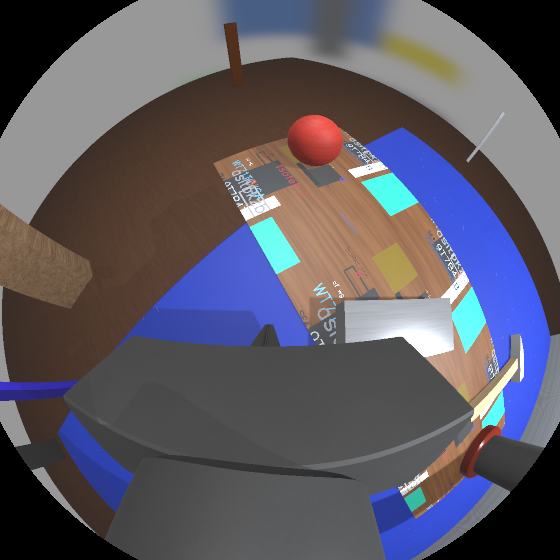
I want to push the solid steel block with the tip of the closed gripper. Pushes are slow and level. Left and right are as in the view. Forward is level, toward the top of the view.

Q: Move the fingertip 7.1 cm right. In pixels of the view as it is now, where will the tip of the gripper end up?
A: (355, 324)

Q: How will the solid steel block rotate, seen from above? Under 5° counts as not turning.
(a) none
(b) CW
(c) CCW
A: a

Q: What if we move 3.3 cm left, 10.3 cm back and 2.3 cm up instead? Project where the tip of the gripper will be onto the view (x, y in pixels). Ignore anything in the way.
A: (224, 454)
